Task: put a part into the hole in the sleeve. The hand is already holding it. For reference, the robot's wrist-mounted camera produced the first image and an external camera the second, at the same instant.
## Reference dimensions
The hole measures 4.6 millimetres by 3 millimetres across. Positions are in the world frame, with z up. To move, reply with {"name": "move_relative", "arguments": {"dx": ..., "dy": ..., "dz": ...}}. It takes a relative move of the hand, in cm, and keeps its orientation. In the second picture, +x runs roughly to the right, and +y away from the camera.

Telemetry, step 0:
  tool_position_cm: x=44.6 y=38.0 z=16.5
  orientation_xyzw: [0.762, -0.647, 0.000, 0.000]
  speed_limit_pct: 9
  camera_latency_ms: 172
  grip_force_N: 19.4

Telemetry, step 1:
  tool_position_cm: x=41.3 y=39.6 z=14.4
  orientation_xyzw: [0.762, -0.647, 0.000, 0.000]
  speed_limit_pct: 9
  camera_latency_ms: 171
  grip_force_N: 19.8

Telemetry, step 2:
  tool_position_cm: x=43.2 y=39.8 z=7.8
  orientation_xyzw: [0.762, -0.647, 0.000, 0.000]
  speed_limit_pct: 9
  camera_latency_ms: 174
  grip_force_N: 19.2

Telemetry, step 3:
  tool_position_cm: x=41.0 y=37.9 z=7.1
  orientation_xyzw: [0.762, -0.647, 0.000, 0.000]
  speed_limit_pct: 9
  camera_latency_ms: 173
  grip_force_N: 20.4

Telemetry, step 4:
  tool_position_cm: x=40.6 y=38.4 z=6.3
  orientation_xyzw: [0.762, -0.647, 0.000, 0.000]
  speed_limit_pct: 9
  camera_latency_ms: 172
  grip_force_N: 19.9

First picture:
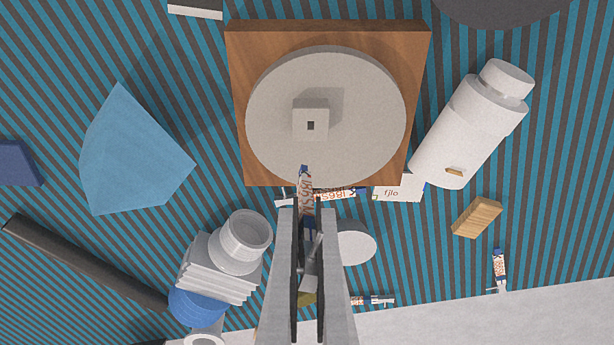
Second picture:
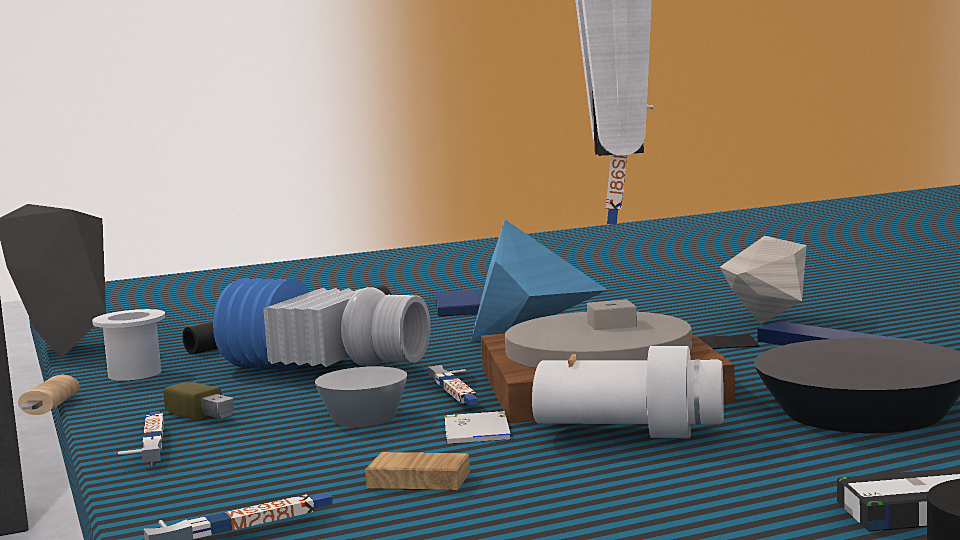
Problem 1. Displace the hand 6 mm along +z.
{"name": "move_relative", "arguments": {"dx": 0.0, "dy": 0.0, "dz": 0.6}}

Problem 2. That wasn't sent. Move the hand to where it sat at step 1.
{"name": "move_relative", "arguments": {"dx": 0.7, "dy": 1.2, "dz": 8.1}}

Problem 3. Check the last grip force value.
19.9 N
